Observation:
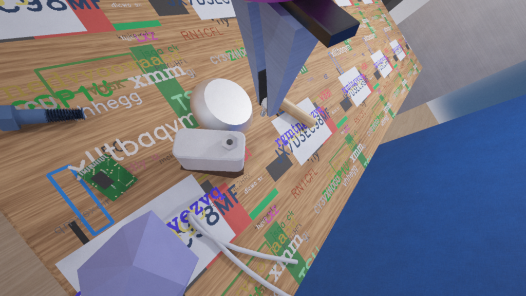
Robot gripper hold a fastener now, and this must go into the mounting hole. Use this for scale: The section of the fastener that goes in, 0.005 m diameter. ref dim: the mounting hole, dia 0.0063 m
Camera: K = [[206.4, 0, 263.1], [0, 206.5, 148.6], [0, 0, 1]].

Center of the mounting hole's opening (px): [229, 141]
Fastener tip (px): [262, 114]
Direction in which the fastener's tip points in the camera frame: [-0.26, 0.31, 0.92]
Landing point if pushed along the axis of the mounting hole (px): [261, 120]
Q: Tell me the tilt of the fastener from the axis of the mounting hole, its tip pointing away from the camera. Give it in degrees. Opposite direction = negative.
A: +3.9
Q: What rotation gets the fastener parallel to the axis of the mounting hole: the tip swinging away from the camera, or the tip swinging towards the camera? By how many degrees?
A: Towards, 3.9°
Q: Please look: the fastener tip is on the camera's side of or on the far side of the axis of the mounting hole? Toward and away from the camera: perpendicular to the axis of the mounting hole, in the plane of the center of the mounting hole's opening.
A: Far side
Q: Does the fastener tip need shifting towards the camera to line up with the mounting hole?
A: Yes
